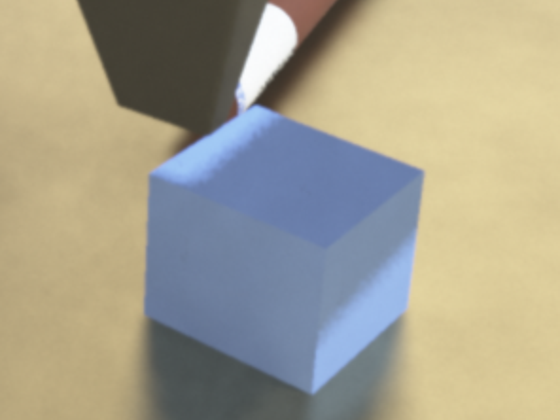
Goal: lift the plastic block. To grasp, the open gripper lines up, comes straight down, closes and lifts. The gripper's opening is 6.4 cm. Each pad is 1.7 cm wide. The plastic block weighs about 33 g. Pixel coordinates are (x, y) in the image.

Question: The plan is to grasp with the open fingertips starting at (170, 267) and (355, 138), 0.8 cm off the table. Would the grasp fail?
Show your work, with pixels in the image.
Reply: Way in: a finger hits the plastic block at (155, 169).
Answer: Yes.
